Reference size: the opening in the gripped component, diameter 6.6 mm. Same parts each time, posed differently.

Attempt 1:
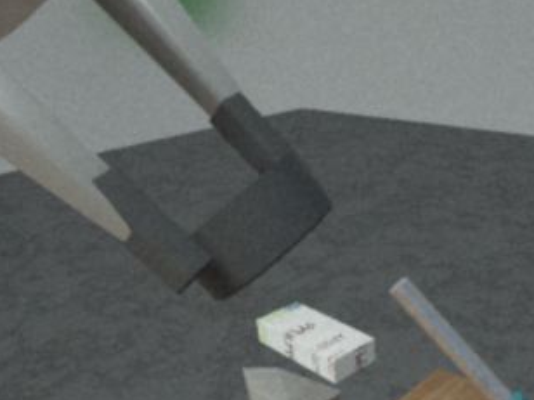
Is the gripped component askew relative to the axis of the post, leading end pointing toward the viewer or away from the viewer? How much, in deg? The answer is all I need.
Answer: away, 4°
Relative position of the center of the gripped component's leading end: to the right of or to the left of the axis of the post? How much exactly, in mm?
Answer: left, 17.9 mm
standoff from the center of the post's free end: 28.3 mm

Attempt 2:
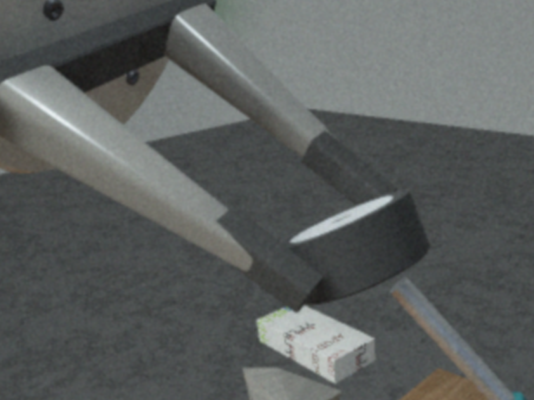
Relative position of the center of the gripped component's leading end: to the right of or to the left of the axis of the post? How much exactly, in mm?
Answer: left, 4.7 mm
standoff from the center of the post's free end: 6.7 mm

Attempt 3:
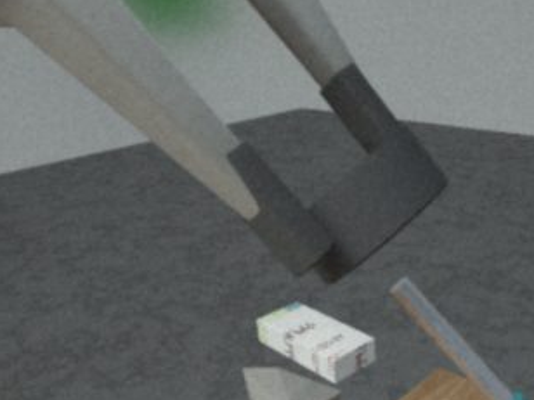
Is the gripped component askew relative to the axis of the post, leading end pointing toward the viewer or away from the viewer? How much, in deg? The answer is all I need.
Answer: toward, 3°
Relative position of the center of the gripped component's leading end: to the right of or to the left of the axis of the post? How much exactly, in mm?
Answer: right, 6.7 mm
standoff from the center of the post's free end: 12.7 mm

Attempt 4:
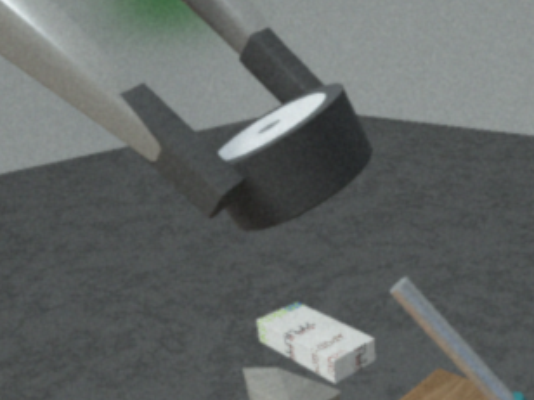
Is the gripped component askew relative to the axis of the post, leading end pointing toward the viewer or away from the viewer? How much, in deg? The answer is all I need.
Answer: away, 17°
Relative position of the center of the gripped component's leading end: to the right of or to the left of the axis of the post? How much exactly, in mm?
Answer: left, 0.8 mm
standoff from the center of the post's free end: 35.1 mm

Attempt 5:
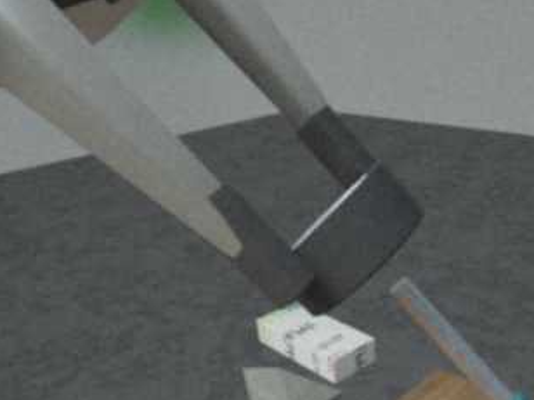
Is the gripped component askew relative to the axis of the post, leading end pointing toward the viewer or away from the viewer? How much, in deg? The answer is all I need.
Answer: toward, 1°
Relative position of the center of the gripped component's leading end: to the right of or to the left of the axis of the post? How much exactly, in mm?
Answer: left, 2.2 mm
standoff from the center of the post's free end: 9.8 mm

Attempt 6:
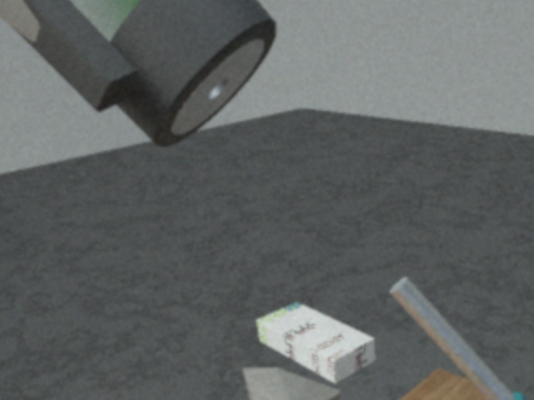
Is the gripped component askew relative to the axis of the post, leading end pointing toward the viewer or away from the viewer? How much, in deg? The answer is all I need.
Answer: 0°
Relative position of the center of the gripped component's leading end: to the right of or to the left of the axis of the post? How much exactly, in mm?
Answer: 0.0 mm
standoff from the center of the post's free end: 64.7 mm

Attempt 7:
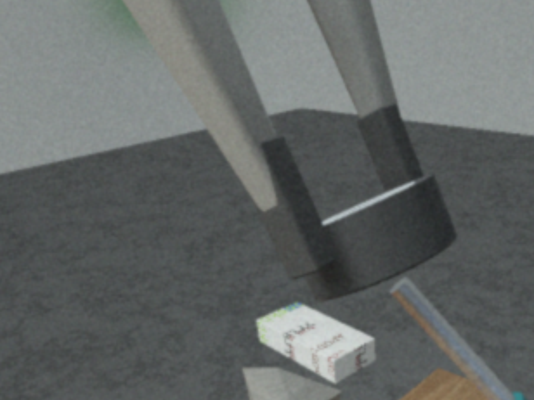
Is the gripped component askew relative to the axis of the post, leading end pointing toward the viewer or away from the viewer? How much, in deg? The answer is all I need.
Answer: toward, 1°
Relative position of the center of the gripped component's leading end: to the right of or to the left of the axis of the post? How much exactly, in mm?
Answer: right, 0.5 mm
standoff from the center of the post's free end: 6.5 mm

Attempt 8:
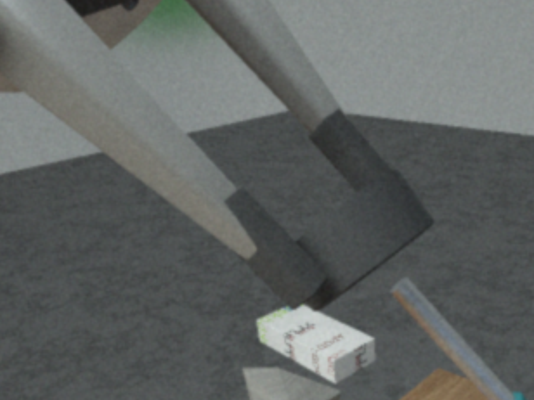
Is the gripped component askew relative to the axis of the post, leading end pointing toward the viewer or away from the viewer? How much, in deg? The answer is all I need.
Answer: toward, 8°
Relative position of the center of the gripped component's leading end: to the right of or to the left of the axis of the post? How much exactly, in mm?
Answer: left, 1.7 mm
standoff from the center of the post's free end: 7.5 mm
